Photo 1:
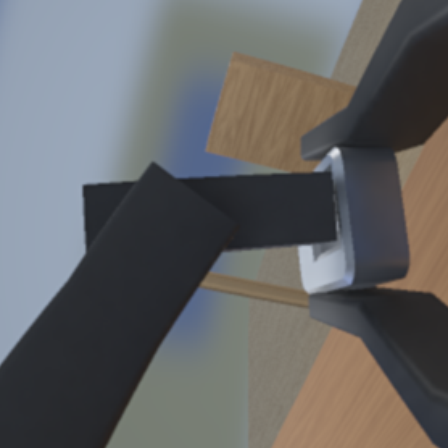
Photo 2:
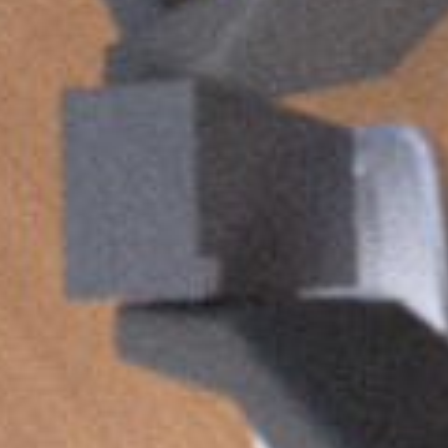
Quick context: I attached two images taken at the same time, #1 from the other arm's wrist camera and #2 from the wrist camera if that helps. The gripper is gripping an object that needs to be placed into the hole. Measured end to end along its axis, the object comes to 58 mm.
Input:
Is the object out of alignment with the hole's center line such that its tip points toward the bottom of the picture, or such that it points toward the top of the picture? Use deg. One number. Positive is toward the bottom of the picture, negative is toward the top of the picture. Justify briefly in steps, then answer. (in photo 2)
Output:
Tip at [304, 211]
50 mm back along its center line: [156, 193]
If it were straight, that would be at [157, 209]
The difference has a component of 15.7 px toward the top of the picture
At about 8.83 px/mm, that's 15.7 / 8.83 = 1.8 mm
Its back end leans asin(1.8 / 50) = 2° that way, so its tip points toward the bottom of the picture
=> 2

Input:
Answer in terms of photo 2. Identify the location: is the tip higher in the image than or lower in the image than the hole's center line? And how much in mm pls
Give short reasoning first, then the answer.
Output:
Tip at [304, 211], hole at [316, 256]
Gap along the axis ≈ 1.9 mm
Pushed straight in, it lands at [308, 211]
Its miss has a component of 45.4 px toward the top of the picture
Scale that way ≈ 6.66 px/mm
Offset = 45.4 / 6.66 = 6.8 mm
=> 6.8 mm higher

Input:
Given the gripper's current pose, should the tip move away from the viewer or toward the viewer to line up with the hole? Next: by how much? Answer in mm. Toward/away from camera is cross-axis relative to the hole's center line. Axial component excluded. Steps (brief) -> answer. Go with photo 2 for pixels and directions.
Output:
Photo 2: tip at [304, 211], hole at [316, 256]
Photo 1: tip at [321, 210], hole at [321, 216]
Let g be the gap along the axis, d the offset away from photo 2's camera, and s the offset downward in photo 2
s ≈ -6.8 mm
In photo 2 it looks 1.1 mm out along the axis: 0.33 g + 0.94 d + 0.05 s = 1.1
In photo 1 it looks 0.1 mm out along the axis: 0.97 g + 0.02 d + 0.26 s = 0.1
Solving: g = 1.9 mm, d = 0.9 mm
=> 0.9 mm toward

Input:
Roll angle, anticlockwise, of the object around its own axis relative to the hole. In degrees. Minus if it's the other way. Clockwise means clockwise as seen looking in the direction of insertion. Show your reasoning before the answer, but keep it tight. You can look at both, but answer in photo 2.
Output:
Across its tip, its midline runs from [302, 132] to [306, 290]
Matched to the hole, that would run from [294, 133] to [315, 289]
So it's rolled about 6° clockwise
=> -6
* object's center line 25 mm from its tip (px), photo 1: [223, 217]
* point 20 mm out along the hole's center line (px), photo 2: [268, 260]
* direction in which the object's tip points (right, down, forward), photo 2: [0.35, 0.06, 0.93]
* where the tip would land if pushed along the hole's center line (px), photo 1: [328, 210]

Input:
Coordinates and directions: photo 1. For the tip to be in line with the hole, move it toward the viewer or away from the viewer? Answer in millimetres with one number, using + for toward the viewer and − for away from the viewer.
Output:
-6.7

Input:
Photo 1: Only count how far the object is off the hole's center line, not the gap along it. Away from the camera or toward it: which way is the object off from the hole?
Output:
toward
